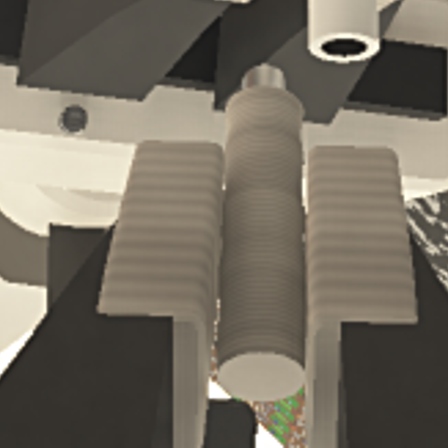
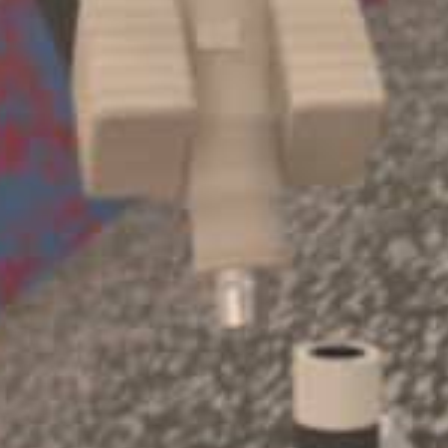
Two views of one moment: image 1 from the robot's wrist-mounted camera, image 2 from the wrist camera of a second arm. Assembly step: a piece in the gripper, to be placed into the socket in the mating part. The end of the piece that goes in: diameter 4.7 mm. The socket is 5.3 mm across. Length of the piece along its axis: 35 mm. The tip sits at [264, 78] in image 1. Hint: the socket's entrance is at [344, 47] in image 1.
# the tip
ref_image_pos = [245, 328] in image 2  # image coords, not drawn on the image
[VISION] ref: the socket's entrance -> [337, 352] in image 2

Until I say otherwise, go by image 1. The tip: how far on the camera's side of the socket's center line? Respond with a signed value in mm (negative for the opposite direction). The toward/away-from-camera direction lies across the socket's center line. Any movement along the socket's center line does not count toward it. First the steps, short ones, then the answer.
Image 1: tip at [264, 78], socket at [344, 47]
Image 2: tip at [245, 328], socket at [337, 352]
Let g be the gap along the axis, d the offset away from image 1's camera, and s the offset to the right in image 1
s ≈ -9.0 mm
In image 1 it looks 3.3 mm out along the axis: 0.92 g + 0.39 d + 0.01 s = 3.3
In image 2 it looks 2.0 mm out along the axis: 0.97 g - 0.24 d + 0.08 s = 2.0
Solving: g = 3.1 mm, d = 1.3 mm
=> -1.3
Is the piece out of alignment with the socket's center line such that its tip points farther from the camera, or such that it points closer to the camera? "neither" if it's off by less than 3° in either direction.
farther
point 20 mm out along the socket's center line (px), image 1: [348, 229]
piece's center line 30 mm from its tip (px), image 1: [261, 326]
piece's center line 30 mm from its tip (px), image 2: [222, 7]
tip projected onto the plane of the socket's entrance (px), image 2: [244, 363]
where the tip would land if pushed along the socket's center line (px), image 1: [265, 52]
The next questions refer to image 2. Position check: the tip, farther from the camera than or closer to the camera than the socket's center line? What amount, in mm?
closer, 3.8 mm
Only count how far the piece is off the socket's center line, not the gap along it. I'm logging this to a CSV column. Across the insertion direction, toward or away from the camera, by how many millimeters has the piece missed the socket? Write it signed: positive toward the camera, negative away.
3.8
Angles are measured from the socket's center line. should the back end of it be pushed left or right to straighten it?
right
